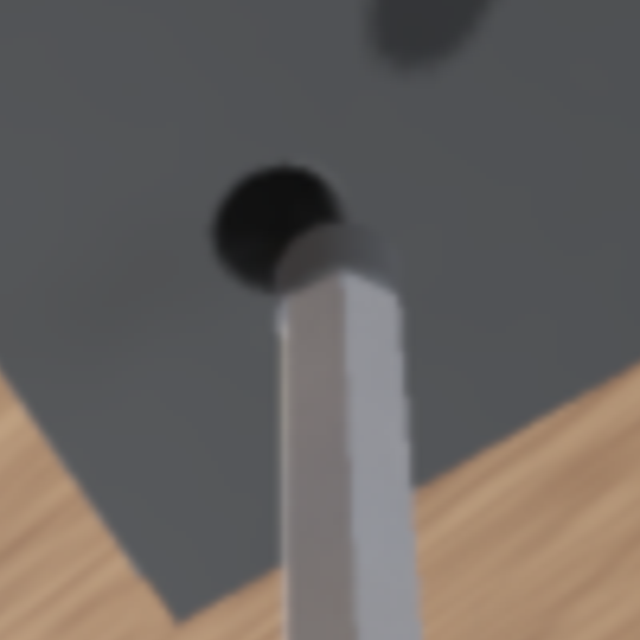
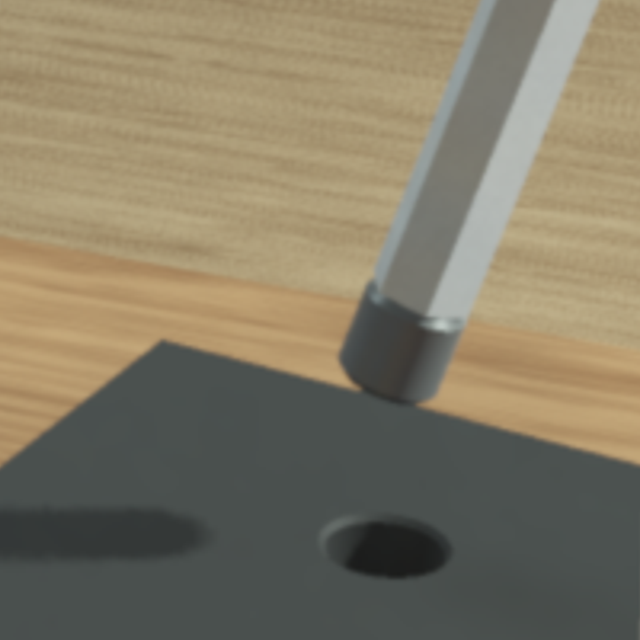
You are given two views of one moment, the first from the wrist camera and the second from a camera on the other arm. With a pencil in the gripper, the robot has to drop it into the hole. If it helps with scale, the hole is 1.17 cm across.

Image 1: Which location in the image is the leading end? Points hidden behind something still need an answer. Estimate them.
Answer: [338, 268]
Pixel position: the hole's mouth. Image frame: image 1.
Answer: [280, 227]
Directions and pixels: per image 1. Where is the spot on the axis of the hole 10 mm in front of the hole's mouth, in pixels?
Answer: [297, 251]
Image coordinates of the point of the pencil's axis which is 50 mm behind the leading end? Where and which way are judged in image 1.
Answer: [350, 586]
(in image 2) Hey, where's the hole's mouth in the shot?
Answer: [385, 545]
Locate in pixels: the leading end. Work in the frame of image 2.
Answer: [384, 382]
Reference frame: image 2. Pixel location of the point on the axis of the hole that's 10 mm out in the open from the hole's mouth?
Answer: [392, 454]
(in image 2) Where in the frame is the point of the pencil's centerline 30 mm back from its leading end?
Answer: [496, 105]
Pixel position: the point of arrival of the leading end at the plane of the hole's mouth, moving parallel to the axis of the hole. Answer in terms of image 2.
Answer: [372, 533]
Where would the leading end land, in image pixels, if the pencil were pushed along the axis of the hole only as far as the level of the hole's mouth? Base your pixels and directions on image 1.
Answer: [308, 227]
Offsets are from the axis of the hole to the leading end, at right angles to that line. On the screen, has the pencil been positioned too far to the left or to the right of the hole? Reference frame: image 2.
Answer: It has been positioned too far to the left.
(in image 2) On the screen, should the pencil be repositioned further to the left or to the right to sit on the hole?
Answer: It should be repositioned further to the right.
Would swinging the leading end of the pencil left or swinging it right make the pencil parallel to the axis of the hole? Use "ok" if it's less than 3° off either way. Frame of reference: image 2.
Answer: Right
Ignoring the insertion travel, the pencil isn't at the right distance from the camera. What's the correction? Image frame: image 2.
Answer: Bring it closer to the camera.
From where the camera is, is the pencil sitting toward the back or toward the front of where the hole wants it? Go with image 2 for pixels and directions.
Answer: back
